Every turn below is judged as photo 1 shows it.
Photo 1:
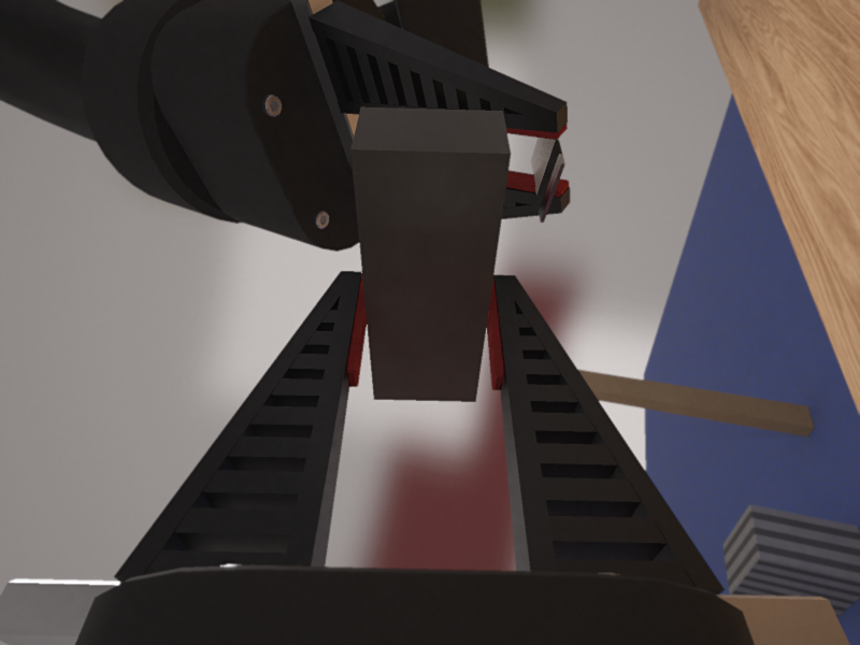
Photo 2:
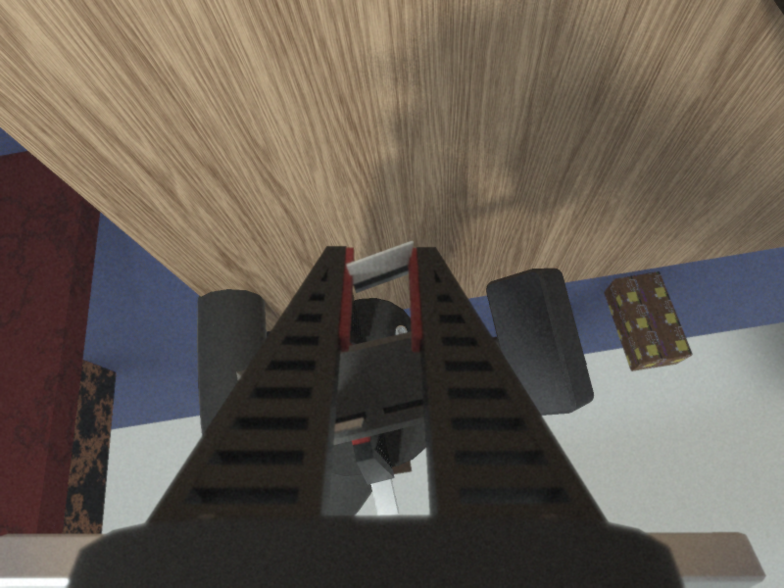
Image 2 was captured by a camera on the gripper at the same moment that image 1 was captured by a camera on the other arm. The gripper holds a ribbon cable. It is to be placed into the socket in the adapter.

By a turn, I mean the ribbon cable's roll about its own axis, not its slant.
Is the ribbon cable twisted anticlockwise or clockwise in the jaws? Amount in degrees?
21° clockwise

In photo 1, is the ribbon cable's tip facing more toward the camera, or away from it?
toward

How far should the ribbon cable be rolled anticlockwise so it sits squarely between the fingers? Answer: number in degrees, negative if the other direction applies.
21
